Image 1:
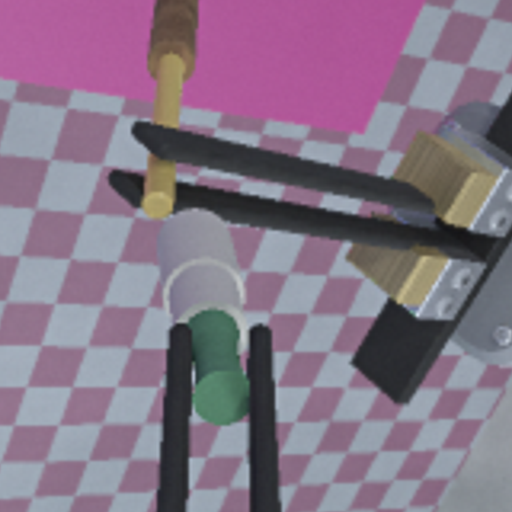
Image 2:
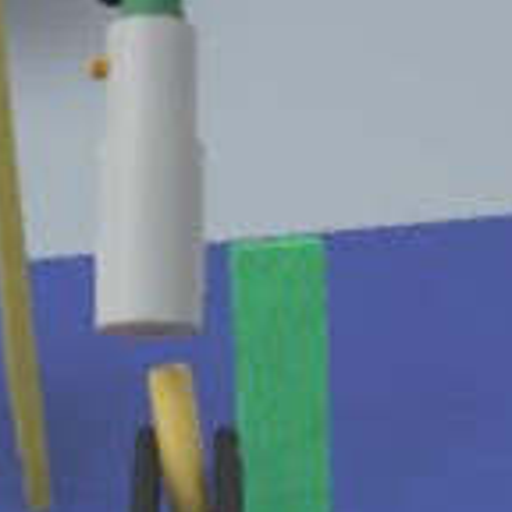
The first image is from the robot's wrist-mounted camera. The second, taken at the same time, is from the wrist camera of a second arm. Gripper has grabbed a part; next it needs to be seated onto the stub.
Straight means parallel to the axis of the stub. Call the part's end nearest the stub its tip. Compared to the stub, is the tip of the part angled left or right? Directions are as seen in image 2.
Left.

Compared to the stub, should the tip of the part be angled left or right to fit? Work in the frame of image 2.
Right.

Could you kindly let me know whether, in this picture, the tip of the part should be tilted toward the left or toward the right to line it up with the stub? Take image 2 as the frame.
The tip should be tilted toward the right.

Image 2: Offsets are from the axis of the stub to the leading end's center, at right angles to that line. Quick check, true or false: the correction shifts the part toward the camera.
False

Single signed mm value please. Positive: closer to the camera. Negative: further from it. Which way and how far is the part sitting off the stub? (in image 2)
8.2

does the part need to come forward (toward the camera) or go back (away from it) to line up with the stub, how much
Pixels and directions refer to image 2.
back, 8.2 mm

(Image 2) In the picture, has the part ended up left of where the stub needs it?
Yes
